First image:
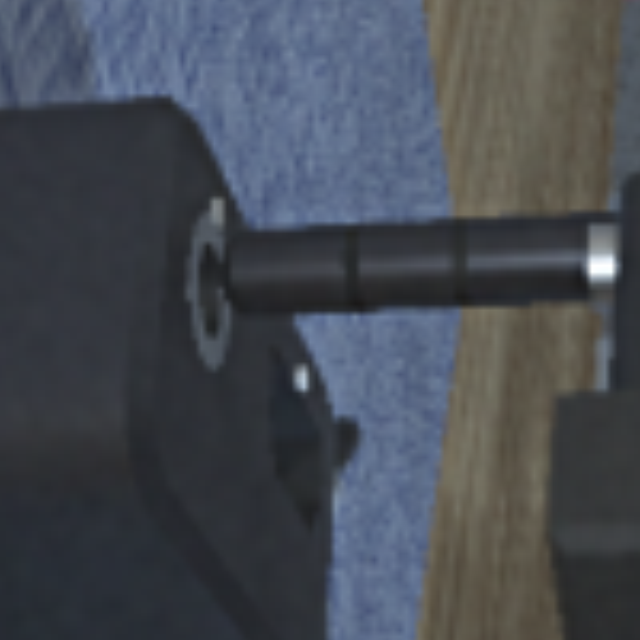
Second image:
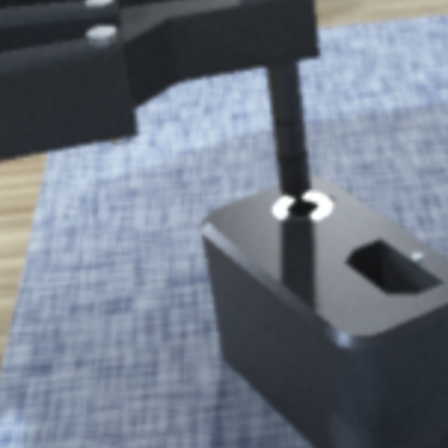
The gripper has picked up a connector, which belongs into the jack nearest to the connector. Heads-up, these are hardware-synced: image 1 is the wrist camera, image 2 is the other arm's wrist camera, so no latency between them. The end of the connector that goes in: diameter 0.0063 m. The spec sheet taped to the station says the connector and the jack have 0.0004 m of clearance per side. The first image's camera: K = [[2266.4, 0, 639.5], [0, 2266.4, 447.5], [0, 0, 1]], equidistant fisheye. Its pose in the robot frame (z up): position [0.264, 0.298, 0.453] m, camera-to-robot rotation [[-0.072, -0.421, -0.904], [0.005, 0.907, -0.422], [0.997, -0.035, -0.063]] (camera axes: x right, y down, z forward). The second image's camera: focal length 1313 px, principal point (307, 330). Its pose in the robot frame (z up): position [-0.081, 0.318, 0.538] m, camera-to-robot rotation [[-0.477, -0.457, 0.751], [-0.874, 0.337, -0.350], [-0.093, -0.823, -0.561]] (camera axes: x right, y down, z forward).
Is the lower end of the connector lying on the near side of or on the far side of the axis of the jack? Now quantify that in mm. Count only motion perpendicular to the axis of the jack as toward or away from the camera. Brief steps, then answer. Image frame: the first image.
The first image: tip at (228, 274), jack at (210, 290)
The second image: tip at (296, 194), jack at (302, 207)
Let g be the gap along the axis, d the offset away from the first image's camera, and s the offset downward in the first image
s ≈ -1.1 mm
In the first image it looks 1.4 mm out along the axis: 0.97 g + 0.25 d = 1.4
In the second image it looks -1.0 mm across the axis (right is positive): 0.82 d - 0.57 s = -1.0
Solving: g = 2.0 mm, d = -2.0 mm
Final answer: near side, 2.0 mm
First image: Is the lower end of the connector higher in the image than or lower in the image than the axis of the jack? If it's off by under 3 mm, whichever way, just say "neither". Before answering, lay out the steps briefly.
Tip at (228, 274), jack at (210, 290)
Gap along the axis ≈ 1.9 mm
Pushed straight in, it lands at (202, 275)
Its miss has a component of 15.4 px toward the top of the picture
Scale that way ≈ 13.97 px/mm
Offset = 15.4 / 13.97 = 1.1 mm
Final answer: neither
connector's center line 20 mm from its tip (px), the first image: (507, 261)
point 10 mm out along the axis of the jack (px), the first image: (345, 284)
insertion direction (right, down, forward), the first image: [-1.00, 0.04, 0.06]
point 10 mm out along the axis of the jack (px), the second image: (297, 162)
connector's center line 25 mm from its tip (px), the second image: (283, 77)
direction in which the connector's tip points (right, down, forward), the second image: [0.09, 0.82, 0.56]
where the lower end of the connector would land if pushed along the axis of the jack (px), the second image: (297, 203)
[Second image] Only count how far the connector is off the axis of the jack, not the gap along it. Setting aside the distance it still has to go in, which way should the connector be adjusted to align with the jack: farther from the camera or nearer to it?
Nearer
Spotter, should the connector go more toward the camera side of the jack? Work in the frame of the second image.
Yes
